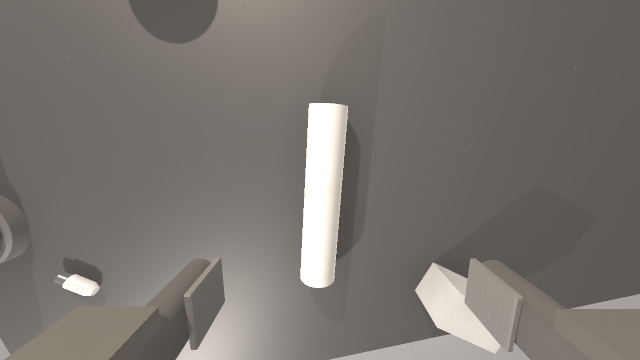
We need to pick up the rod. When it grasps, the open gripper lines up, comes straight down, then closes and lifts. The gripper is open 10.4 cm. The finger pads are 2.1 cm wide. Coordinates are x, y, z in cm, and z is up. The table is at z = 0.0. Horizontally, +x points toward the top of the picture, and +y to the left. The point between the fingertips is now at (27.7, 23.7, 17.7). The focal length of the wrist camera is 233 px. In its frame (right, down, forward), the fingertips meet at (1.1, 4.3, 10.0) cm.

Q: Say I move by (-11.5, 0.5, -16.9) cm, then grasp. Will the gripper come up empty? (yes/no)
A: yes
